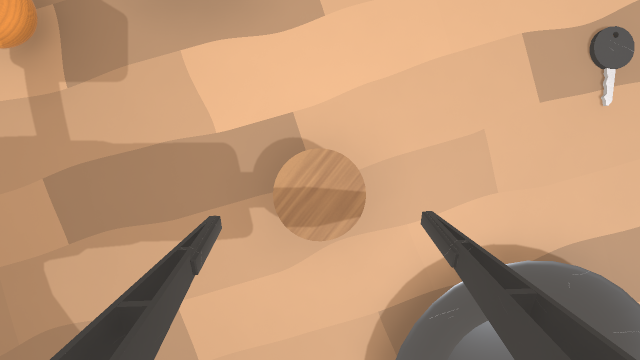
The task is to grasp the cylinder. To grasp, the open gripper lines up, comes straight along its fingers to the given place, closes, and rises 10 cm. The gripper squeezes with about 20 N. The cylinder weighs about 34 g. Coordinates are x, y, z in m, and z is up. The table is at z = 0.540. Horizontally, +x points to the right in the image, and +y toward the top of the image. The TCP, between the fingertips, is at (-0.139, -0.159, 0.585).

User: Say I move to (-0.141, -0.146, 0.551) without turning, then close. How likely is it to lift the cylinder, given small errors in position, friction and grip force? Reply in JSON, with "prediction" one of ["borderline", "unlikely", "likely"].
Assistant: {"prediction": "likely"}

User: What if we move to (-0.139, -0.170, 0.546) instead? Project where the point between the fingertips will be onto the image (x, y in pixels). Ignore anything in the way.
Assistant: (319, 227)

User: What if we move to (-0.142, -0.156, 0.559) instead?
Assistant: (315, 208)
